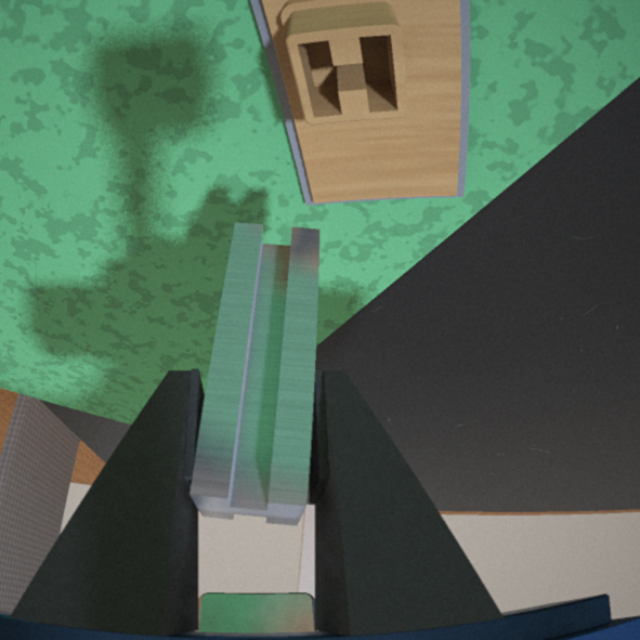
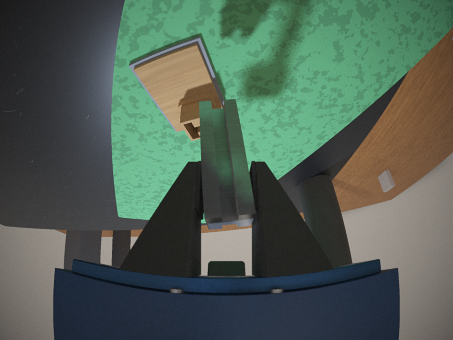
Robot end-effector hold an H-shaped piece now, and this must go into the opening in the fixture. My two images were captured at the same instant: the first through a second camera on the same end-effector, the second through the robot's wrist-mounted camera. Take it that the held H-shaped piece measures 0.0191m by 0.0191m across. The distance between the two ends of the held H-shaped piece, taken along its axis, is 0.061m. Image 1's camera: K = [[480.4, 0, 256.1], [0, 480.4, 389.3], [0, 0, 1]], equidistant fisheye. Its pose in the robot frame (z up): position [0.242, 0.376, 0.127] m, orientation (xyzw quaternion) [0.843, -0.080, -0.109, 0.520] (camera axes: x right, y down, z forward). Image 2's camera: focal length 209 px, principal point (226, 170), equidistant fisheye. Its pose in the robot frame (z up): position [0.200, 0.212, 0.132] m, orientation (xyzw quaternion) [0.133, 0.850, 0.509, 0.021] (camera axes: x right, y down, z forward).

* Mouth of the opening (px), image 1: (350, 77)
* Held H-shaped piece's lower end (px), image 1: (276, 253)
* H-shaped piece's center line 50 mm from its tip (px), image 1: (255, 455)
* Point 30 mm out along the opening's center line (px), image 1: (357, 153)
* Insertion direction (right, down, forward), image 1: [0.10, -0.89, 0.44]
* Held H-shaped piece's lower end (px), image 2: (218, 112)
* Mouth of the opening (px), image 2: (200, 129)
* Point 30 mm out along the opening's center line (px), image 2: (201, 162)
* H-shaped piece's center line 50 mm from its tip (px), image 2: (227, 198)
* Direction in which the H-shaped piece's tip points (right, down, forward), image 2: [-0.10, -0.87, 0.48]
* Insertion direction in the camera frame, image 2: [-0.10, -0.87, 0.48]
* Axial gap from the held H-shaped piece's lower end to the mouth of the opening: 21.2 mm
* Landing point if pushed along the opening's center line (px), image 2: (215, 89)
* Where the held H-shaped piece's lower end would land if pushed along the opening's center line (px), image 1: (282, 196)
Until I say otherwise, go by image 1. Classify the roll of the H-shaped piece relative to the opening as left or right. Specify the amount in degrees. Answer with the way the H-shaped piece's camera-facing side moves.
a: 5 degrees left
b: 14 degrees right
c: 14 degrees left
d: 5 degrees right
b
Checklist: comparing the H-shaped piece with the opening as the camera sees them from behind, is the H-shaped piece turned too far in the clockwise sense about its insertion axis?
Yes
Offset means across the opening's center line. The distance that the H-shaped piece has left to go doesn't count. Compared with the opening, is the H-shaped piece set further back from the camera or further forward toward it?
Further back
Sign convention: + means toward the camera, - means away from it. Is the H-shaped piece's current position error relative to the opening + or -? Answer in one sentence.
The error is -.
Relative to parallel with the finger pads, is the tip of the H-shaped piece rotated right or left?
Right
